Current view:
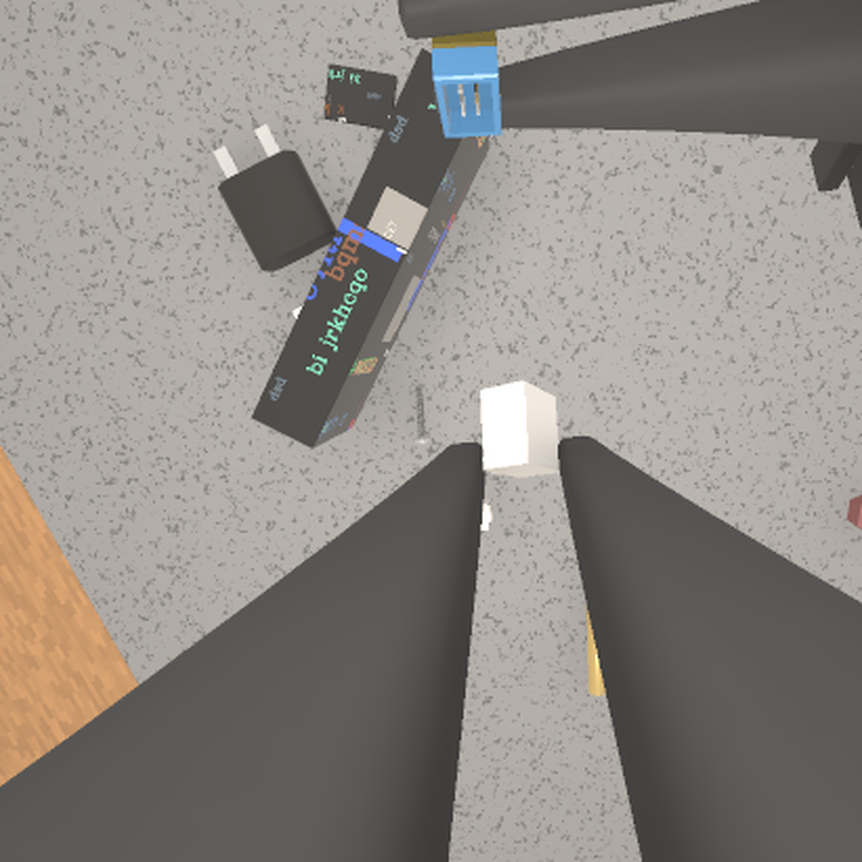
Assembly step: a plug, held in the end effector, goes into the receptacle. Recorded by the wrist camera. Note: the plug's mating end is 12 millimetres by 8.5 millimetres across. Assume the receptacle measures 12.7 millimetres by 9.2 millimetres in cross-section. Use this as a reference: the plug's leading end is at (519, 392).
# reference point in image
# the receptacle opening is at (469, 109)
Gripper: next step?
Roll the plug 28° clockwise, as seen from its tail end. Shift the plug 6.6 mm left and 0.9 mm towards the camera. Then push it straight in.
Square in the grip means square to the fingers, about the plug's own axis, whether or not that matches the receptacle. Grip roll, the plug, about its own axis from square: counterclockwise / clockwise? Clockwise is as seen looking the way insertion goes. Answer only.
counterclockwise
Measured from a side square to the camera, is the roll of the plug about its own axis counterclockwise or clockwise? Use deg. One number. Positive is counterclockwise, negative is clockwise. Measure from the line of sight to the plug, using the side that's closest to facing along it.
28
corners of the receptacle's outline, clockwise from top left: (441, 84), (491, 82), (494, 131), (450, 134)
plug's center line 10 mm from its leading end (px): (522, 447)
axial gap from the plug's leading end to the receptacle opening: 58.2 mm
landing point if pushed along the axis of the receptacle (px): (503, 112)
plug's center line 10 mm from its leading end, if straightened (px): (522, 447)
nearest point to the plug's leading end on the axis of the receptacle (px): (481, 392)
